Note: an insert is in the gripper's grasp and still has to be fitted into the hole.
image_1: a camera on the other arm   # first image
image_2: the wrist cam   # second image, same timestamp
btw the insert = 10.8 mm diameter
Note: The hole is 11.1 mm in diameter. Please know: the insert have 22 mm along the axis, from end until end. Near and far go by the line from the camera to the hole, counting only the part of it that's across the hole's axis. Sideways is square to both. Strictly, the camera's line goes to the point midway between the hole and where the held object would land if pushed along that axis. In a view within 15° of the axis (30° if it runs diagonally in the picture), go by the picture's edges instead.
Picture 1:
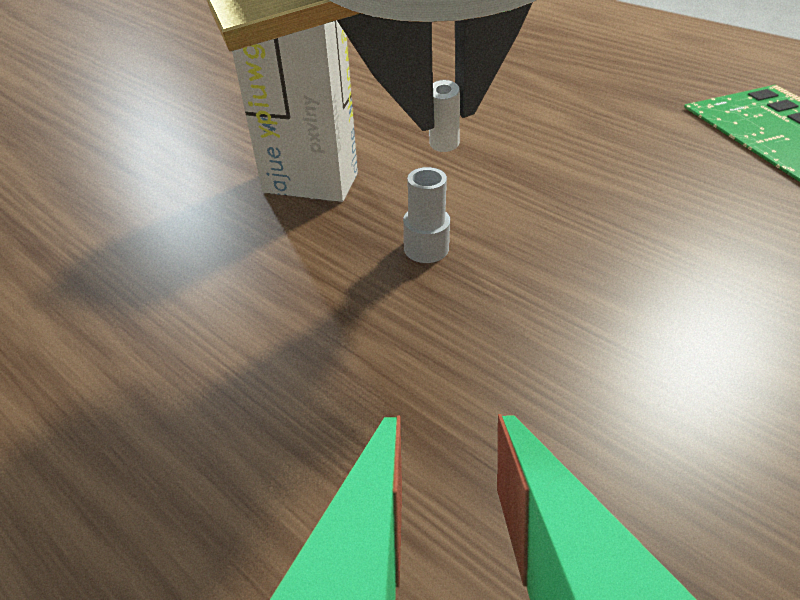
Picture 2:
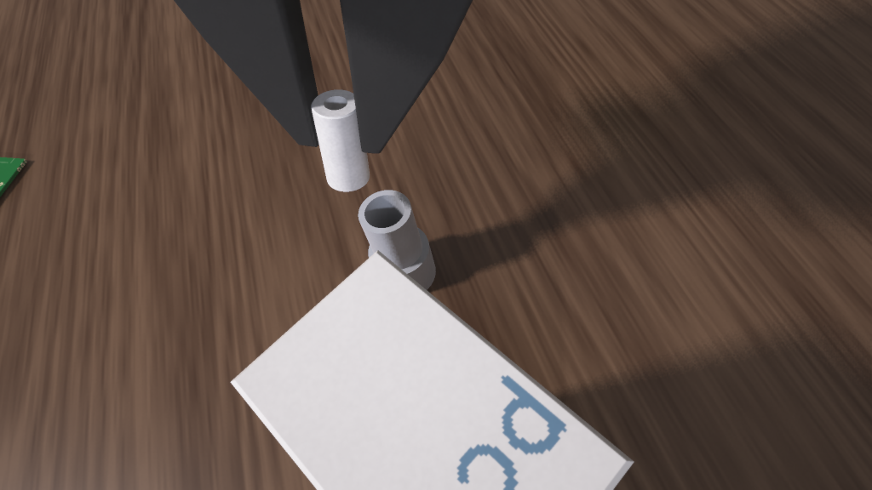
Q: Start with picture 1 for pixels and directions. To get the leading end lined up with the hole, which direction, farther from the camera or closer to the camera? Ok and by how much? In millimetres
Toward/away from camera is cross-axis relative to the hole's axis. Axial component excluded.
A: 2.4 mm closer
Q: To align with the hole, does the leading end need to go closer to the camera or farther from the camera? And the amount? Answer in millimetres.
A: 2.4 mm closer
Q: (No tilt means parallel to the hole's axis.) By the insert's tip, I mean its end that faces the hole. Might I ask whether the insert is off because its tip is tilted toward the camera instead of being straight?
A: No
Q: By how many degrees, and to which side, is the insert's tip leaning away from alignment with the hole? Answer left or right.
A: 2.4 degrees, right
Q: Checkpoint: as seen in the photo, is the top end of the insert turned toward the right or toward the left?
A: left
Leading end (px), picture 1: (444, 142)
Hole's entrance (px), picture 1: (427, 177)
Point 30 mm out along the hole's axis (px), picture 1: (427, 102)
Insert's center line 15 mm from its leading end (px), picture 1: (443, 107)
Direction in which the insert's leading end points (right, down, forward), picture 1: [0.07, 0.58, 0.81]
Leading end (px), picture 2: (348, 176)
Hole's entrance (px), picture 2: (384, 211)
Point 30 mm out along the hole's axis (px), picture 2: (355, 132)
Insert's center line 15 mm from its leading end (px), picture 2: (340, 128)
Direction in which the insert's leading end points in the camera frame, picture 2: [0.00, 0.64, 0.77]
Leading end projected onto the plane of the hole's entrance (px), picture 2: (361, 208)
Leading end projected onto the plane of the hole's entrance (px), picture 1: (443, 174)
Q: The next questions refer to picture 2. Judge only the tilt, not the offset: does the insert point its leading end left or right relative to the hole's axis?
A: Left
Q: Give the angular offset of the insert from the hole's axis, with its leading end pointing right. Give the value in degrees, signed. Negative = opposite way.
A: -9.8
